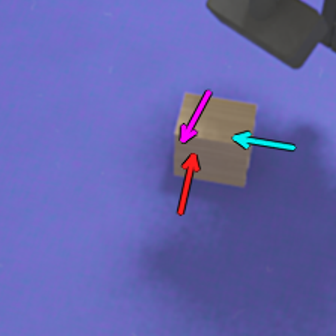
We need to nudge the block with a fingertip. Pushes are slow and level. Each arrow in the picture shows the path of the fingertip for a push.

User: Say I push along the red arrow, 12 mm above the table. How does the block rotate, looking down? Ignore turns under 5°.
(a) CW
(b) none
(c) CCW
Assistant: a
